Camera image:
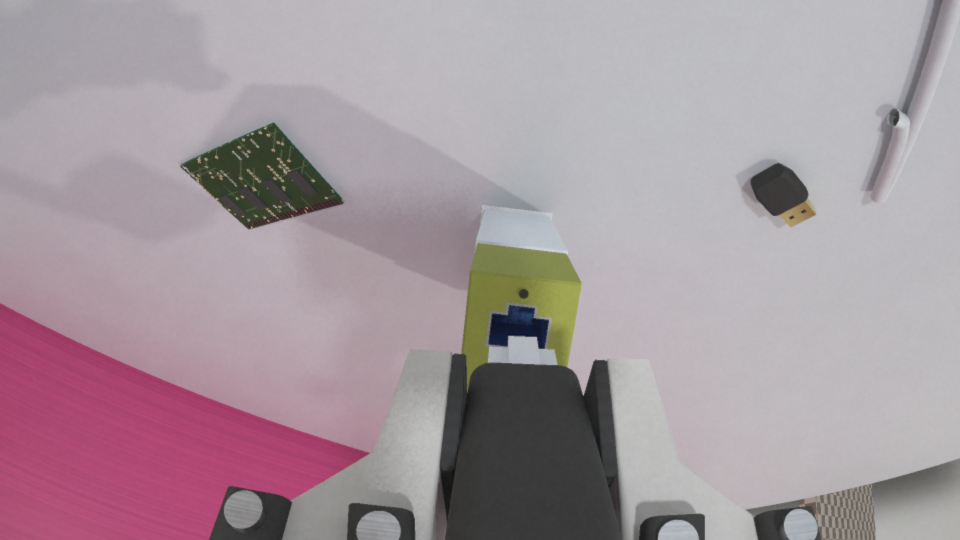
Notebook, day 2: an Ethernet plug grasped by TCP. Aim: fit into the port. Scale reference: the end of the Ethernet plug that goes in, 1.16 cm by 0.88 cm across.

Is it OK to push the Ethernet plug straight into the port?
No. Twist the Ethernet plug 4 degrees clockwise, as seen from its tail end. Then push it straight in.
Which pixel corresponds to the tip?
(520, 364)
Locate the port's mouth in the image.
(518, 332)
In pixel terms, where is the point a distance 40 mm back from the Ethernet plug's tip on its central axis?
(527, 504)
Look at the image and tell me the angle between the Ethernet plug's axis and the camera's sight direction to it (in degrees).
24 degrees
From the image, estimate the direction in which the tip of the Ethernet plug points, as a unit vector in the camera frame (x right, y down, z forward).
[0.05, -0.24, 0.97]
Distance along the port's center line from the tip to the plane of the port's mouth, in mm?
17.0 mm
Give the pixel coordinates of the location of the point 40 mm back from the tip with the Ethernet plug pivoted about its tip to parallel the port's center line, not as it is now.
(527, 504)
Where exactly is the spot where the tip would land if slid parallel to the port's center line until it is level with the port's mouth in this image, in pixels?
(518, 331)
